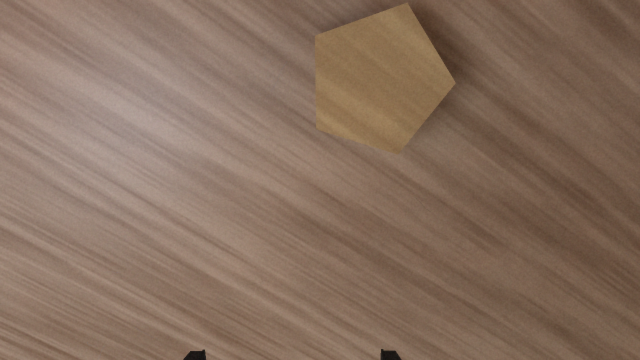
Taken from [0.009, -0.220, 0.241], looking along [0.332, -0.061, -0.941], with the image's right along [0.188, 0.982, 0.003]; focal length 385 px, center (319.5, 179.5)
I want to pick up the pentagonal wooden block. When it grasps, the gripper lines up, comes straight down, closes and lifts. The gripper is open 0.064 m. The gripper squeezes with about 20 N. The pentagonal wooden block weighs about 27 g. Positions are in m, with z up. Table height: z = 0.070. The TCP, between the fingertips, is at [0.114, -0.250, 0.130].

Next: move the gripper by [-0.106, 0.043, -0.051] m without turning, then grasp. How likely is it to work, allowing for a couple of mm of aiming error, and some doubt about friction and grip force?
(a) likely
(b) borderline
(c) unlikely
b

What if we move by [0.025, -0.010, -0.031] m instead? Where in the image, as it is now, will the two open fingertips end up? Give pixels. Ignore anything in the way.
[219, 351] and [356, 351]

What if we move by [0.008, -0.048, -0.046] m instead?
[143, 313] and [272, 313]
